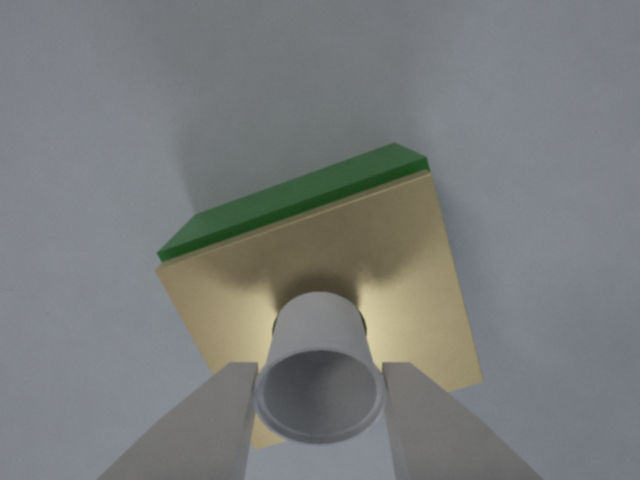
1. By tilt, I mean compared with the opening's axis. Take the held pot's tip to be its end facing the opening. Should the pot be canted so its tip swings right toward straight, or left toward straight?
Left

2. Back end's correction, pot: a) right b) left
a

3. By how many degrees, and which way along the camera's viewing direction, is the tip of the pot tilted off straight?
4.1° toward the camera

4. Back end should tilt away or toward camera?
toward

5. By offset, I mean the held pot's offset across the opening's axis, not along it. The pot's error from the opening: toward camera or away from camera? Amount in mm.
Toward camera, 7.4 mm.
